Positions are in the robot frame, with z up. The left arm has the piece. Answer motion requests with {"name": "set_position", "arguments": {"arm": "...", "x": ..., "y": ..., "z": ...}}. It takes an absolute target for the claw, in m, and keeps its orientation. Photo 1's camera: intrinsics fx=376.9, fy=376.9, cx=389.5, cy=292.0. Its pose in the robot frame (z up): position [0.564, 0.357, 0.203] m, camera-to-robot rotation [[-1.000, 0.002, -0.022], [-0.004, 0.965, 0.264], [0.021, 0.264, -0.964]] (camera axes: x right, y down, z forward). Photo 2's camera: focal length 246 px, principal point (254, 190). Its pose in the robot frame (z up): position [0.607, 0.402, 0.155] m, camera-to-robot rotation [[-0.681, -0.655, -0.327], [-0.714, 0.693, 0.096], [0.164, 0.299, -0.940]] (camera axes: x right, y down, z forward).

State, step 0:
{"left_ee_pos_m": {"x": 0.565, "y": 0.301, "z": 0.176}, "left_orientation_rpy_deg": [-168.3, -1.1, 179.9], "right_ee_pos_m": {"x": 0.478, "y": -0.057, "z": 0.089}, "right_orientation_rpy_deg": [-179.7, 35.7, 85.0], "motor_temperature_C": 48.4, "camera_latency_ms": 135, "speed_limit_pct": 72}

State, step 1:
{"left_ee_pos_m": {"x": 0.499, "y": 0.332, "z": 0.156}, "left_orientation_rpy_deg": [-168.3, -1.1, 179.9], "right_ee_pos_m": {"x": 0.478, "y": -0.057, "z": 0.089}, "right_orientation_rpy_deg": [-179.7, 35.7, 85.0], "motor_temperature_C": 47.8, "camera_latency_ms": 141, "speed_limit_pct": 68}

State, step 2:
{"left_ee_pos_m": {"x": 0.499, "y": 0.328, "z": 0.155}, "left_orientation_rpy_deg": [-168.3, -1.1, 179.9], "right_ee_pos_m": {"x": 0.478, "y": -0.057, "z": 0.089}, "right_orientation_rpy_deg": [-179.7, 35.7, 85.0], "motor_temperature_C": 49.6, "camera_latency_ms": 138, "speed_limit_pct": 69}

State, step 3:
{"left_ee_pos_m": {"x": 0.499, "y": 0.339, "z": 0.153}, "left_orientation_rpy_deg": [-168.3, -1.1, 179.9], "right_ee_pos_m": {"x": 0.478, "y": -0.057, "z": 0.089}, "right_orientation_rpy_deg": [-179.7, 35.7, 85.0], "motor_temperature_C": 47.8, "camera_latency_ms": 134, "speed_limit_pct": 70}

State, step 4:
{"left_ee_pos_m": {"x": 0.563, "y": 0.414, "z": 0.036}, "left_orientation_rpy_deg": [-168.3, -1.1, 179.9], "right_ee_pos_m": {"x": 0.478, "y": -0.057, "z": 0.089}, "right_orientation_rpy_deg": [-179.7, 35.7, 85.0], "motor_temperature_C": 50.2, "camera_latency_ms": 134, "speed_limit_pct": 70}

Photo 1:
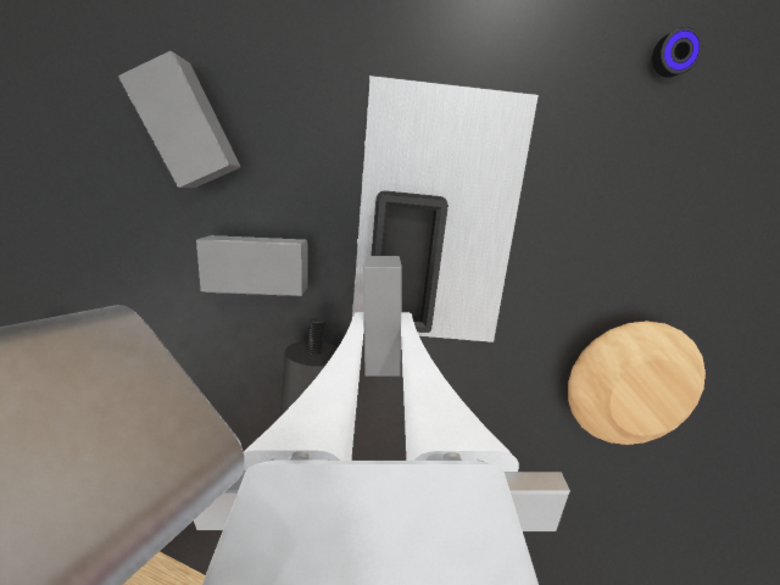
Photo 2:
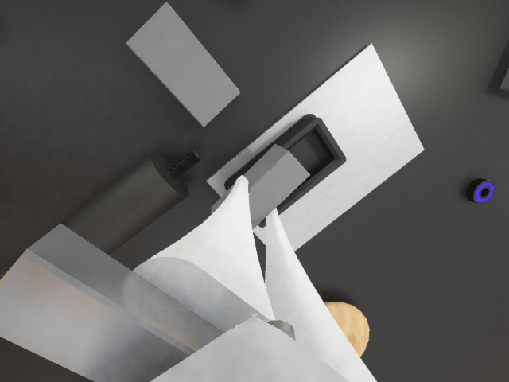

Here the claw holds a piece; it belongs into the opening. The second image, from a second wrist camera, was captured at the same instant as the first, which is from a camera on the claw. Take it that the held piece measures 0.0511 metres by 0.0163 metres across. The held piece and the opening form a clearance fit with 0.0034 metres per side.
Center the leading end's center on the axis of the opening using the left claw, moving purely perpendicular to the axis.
{"name": "set_position", "arguments": {"arm": "left", "x": 0.551, "y": 0.395, "z": 0.036}}
